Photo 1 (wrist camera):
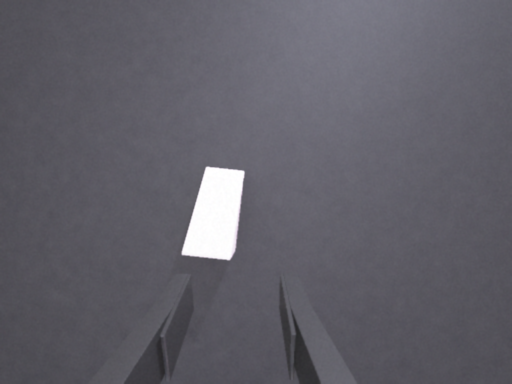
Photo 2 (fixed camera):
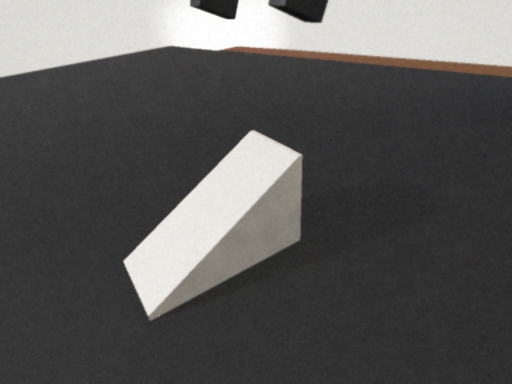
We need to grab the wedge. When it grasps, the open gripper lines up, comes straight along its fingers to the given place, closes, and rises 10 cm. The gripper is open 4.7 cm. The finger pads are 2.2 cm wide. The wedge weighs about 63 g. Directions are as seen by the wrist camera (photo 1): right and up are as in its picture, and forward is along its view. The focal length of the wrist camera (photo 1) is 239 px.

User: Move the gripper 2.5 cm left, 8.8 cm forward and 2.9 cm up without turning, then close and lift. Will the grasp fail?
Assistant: No.
